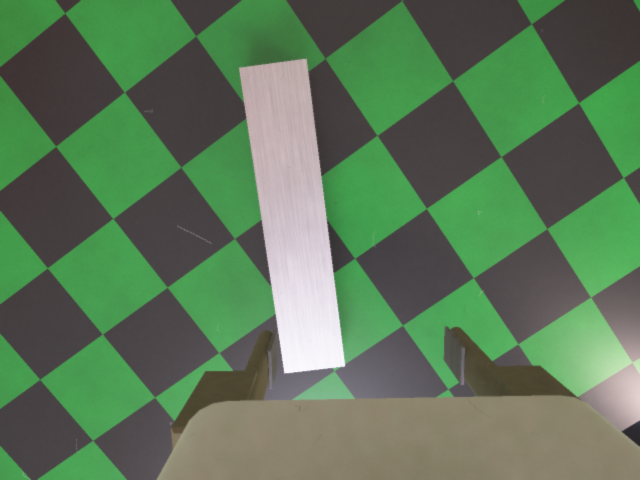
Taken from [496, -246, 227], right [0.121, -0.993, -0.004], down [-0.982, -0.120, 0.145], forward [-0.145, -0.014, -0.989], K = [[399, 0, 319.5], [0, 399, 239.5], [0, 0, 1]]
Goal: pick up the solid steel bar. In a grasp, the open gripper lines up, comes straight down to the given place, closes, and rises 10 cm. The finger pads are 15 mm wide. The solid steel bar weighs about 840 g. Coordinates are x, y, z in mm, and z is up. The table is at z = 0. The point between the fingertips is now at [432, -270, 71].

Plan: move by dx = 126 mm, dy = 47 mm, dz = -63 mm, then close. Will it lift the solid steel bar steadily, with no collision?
No

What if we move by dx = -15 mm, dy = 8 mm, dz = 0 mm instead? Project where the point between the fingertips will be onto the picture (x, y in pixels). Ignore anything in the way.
[336, 376]

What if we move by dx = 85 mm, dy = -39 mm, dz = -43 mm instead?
[455, 153]
